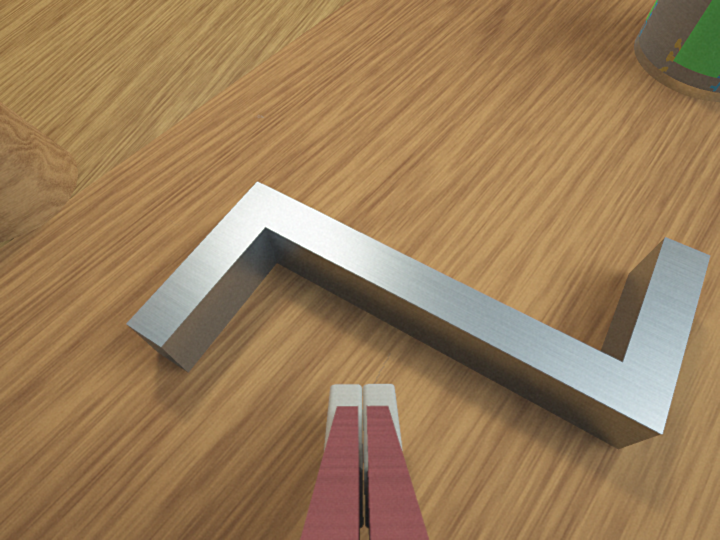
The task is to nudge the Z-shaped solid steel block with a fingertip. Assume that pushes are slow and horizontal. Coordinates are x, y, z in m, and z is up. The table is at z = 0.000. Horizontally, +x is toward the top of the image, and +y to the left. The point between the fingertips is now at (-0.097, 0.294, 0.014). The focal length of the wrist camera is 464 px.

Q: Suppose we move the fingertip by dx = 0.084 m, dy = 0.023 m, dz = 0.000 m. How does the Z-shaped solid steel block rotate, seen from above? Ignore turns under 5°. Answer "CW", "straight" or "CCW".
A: CW

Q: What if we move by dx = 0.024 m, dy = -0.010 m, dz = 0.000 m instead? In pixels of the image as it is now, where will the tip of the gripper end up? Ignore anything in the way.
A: (393, 332)

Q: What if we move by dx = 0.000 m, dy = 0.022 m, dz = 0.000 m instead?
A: (286, 410)

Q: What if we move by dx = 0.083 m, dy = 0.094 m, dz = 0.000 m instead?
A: (116, 188)

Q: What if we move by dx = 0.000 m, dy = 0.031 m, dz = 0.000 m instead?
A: (255, 410)
